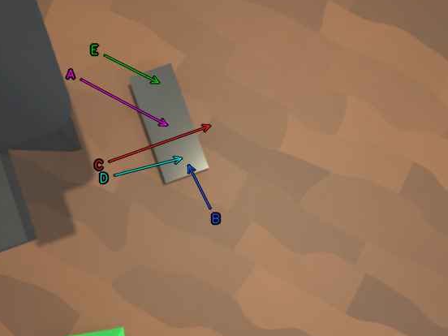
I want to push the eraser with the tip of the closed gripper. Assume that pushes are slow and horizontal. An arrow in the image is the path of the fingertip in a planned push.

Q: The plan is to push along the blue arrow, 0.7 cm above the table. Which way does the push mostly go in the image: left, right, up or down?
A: up

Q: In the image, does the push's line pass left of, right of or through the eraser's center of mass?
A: Through it

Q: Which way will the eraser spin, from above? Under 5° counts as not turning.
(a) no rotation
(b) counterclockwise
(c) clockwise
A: a
